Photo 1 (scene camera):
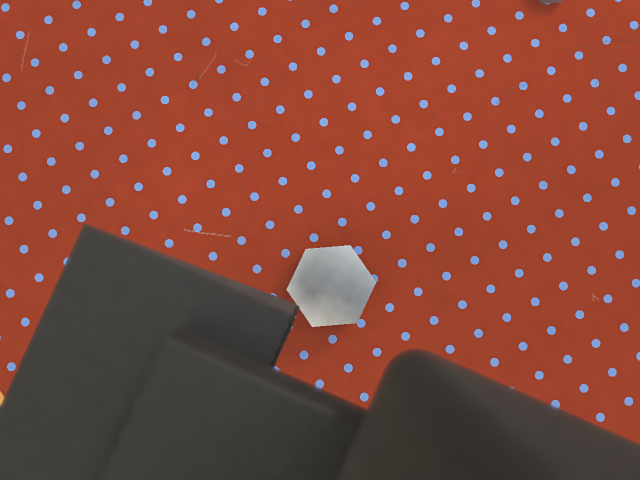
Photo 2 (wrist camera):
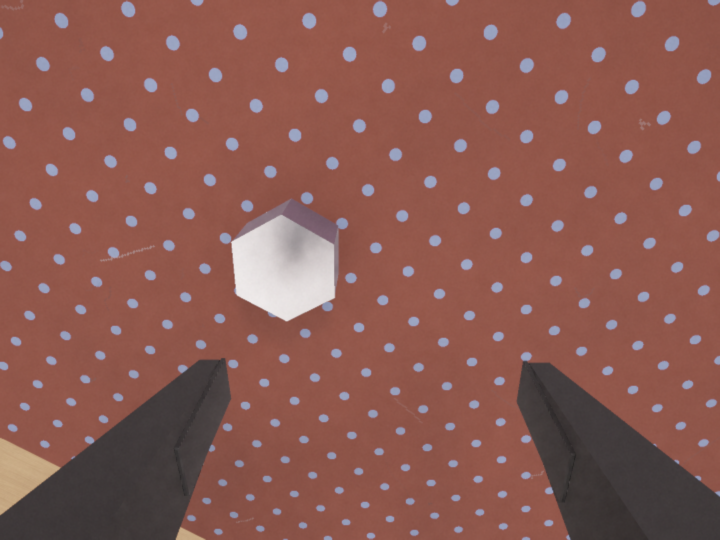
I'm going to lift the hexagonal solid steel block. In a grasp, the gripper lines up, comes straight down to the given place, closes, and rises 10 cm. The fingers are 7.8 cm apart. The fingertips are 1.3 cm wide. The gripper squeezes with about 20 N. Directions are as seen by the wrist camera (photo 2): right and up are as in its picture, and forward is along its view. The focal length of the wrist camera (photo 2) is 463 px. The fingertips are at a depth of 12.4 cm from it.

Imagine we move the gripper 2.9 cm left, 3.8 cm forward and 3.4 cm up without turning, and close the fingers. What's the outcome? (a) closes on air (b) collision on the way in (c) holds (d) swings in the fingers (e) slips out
c
